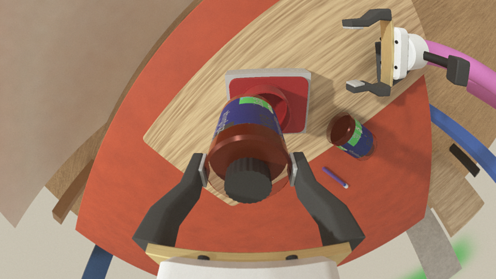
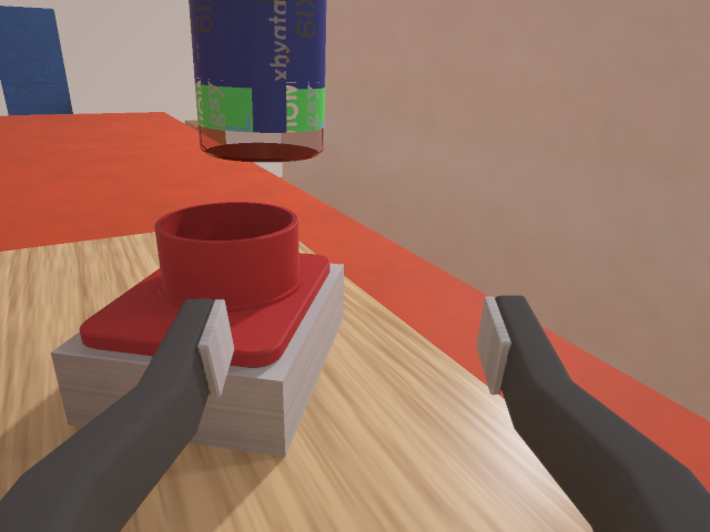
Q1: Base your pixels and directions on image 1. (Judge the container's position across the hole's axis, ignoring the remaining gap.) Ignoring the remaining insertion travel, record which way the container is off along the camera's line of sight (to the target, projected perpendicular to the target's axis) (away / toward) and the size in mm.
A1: Toward, 12.2 mm

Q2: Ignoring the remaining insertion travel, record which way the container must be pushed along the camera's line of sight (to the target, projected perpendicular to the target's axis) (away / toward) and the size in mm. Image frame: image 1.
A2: Away, 12.2 mm

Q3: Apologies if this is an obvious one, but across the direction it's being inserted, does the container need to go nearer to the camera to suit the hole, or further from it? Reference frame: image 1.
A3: further

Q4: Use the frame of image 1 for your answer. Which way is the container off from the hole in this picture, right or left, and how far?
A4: Left, 19.1 mm

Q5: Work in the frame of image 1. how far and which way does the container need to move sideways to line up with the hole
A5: 19.1 mm right
